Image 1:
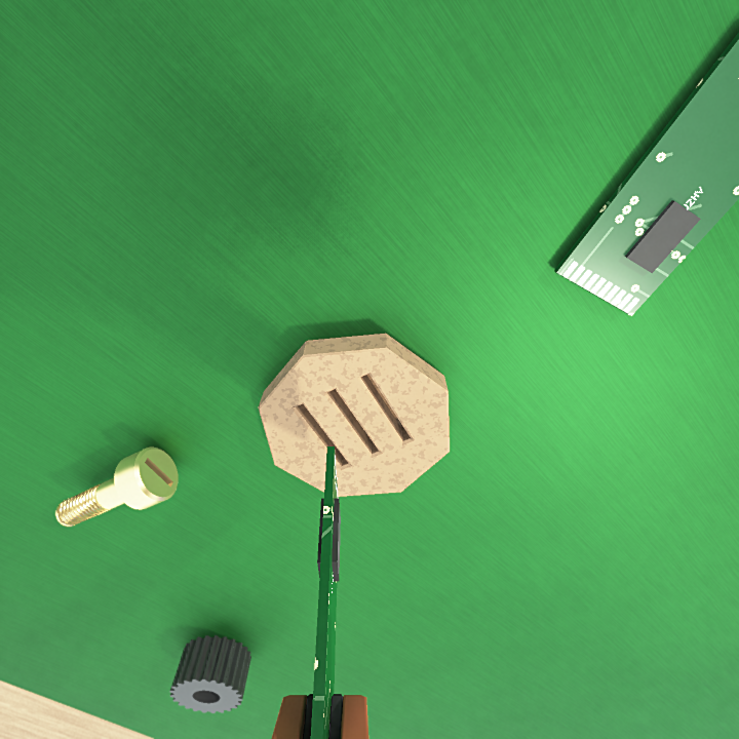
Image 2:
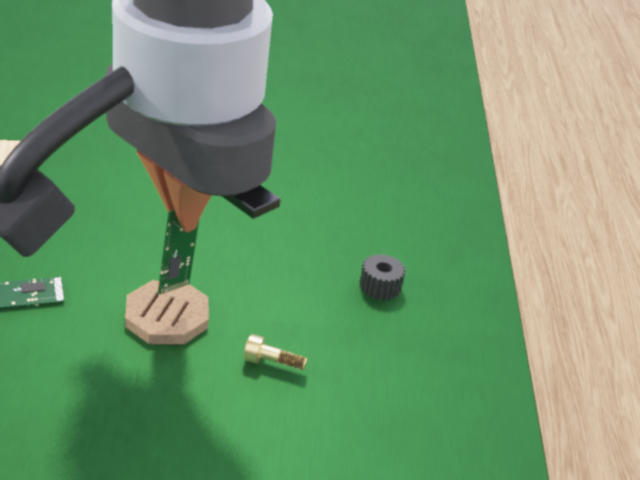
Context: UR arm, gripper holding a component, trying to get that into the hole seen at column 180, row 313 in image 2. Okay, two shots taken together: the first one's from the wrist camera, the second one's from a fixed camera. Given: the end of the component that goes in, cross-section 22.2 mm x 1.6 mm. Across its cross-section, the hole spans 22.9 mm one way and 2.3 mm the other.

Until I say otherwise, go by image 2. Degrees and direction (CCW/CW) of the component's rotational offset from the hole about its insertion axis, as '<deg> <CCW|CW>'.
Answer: 28 CW
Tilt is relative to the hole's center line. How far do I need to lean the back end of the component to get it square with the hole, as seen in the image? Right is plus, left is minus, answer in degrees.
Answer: -5°
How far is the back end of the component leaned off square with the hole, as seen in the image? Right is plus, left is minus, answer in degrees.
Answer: 5°
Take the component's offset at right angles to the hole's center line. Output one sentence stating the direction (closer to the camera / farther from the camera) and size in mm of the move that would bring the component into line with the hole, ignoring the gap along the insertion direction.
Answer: Move it 1.6 mm closer to the camera.
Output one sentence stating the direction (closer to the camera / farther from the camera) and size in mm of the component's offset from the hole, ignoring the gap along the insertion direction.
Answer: The component is 1.6 mm farther from the camera.
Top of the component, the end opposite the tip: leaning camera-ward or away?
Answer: Away
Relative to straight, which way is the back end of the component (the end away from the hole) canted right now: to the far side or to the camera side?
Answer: Far side
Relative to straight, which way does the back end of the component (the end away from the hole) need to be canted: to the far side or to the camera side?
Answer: Camera side
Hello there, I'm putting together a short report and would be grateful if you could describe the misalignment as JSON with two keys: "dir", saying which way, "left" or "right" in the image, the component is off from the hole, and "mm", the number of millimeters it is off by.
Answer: {"dir": "left", "mm": 4.4}
